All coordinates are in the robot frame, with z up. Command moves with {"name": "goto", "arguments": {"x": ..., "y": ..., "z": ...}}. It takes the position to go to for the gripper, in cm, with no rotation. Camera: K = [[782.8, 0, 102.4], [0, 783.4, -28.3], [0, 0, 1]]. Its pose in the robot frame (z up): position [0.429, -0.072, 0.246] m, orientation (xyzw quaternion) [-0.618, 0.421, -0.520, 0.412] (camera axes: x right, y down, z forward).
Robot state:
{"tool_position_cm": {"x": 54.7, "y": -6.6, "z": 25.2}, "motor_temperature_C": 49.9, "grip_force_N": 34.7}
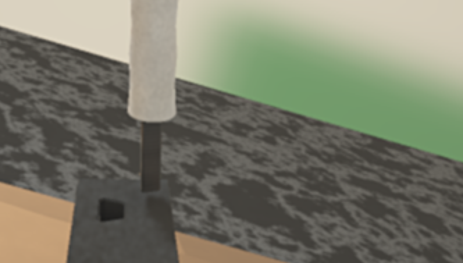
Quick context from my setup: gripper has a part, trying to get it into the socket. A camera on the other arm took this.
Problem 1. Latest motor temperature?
49.9 C

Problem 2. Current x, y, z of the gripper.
{"x": 54.7, "y": -6.6, "z": 25.2}
